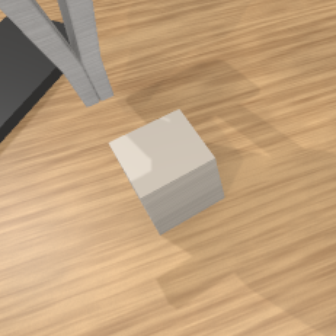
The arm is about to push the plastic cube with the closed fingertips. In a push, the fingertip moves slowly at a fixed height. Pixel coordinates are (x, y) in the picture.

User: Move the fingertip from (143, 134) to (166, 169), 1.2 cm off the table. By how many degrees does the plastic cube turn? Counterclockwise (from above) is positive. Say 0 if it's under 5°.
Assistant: 0
